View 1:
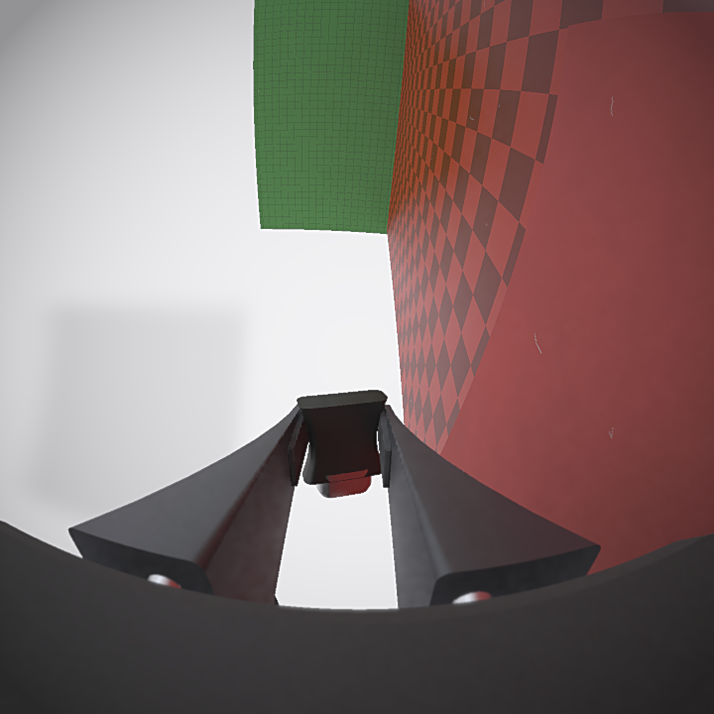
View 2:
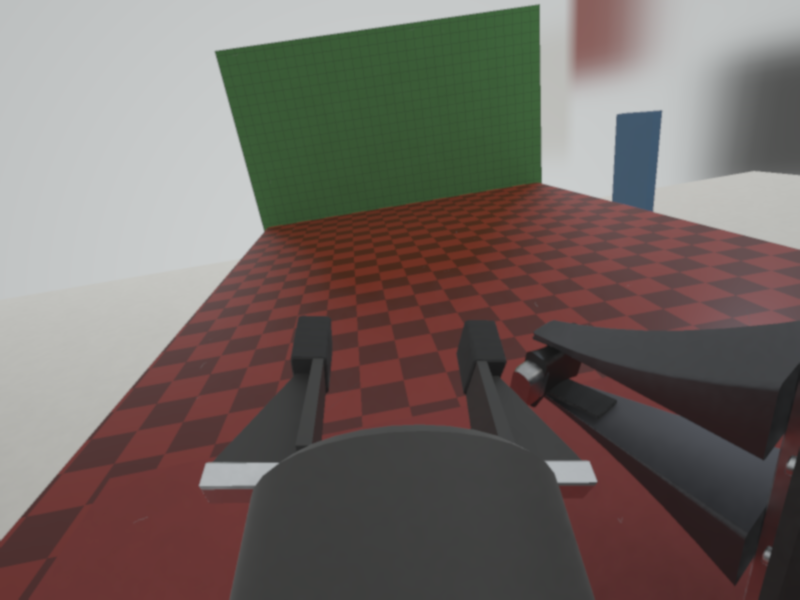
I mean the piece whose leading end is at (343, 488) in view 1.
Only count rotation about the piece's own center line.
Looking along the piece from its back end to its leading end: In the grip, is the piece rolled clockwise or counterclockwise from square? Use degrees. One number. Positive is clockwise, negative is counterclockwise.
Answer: -16.0
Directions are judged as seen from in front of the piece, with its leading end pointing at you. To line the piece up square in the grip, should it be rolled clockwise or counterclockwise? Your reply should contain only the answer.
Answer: counterclockwise
